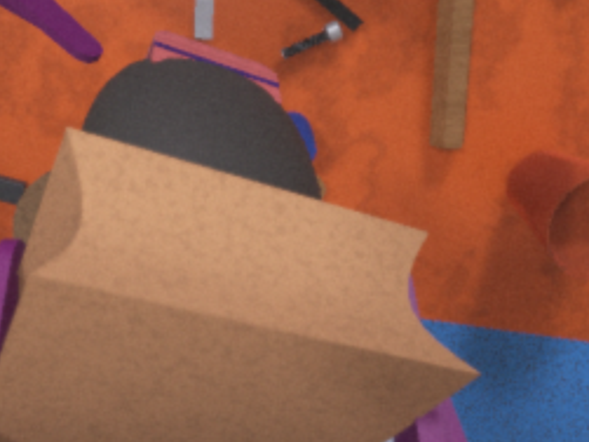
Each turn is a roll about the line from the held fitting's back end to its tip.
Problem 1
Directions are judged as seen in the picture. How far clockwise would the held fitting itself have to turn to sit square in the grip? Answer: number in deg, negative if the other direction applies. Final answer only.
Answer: -22
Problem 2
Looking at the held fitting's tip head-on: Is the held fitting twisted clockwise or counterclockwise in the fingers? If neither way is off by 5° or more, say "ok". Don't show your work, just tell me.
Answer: Counterclockwise
